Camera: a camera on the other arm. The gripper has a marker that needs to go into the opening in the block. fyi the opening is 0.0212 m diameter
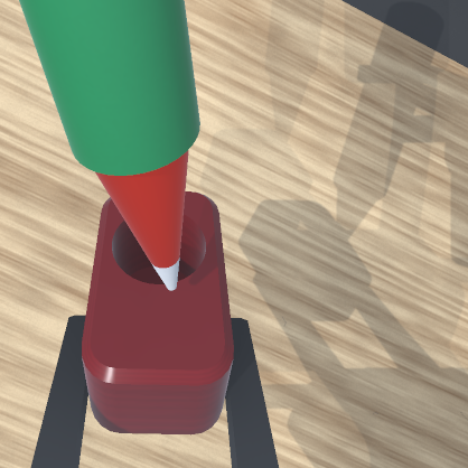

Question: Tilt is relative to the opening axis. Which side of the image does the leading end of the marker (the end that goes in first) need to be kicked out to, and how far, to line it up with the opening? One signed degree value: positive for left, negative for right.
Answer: 10°
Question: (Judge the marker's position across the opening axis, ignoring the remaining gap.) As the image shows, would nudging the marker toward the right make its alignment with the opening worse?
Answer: Yes
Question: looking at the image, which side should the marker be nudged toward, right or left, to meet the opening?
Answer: left
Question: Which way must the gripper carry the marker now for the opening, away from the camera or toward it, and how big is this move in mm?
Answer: Away from the camera, 14.8 mm.
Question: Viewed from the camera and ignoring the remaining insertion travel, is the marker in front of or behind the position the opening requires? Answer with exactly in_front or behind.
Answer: in_front
